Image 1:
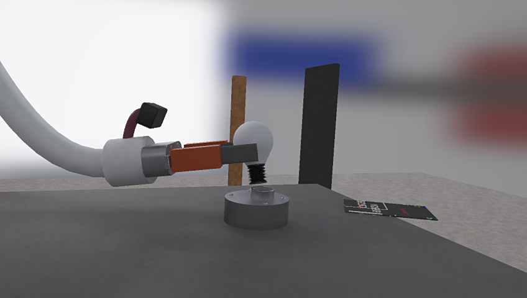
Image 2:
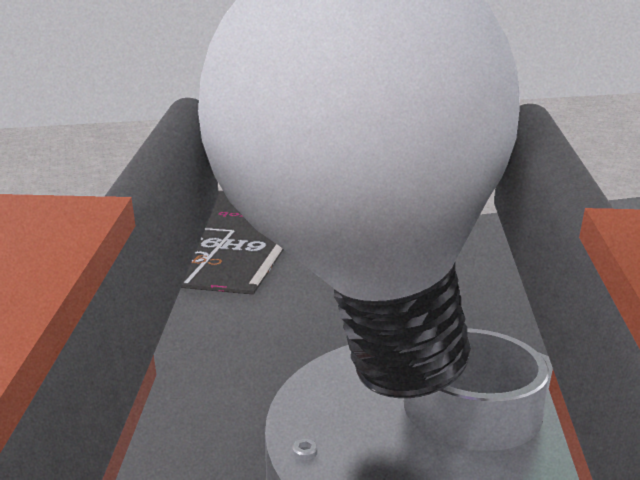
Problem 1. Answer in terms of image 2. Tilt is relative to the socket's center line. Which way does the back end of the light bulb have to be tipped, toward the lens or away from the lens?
Away from the lens
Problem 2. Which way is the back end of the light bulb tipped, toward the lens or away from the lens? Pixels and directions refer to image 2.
Toward the lens
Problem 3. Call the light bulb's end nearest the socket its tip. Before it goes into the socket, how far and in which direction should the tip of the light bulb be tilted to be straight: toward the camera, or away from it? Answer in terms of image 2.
12° toward the camera
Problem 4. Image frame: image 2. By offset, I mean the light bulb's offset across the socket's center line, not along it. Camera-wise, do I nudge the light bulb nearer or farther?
farther
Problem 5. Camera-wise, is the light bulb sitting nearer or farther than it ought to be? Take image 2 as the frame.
nearer
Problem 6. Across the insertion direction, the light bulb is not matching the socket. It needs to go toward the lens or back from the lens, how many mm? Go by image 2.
Back from the lens, 9 mm.
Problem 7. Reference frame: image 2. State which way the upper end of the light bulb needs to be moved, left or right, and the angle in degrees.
Right, 12 degrees
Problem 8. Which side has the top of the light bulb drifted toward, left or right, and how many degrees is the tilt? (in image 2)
Left, 12°
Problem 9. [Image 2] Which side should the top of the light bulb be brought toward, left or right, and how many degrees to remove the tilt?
Right, 12°
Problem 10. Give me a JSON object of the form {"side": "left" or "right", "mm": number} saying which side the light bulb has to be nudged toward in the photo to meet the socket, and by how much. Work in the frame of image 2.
{"side": "right", "mm": 14}
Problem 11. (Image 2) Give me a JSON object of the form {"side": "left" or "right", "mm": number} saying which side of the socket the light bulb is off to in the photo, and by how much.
{"side": "left", "mm": 14}
